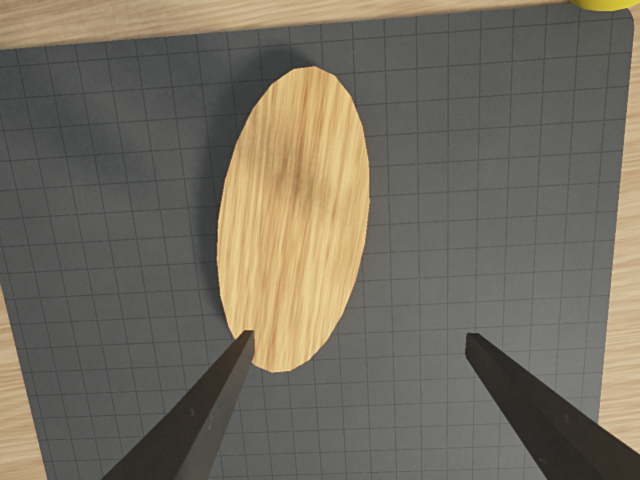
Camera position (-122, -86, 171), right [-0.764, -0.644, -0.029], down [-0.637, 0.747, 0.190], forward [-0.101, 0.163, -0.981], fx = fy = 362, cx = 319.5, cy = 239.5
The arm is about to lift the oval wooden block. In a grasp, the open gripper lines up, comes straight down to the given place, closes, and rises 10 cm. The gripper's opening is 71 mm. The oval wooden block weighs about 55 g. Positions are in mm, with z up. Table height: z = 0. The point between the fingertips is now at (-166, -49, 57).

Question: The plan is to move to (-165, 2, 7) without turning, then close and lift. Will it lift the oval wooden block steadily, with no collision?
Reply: No

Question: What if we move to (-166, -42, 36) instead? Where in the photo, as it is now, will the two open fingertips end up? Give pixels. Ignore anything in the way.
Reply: (256, 327) and (435, 329)

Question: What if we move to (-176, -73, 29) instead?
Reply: (324, 281) and (500, 283)

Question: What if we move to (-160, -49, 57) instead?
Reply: (241, 330) and (452, 332)
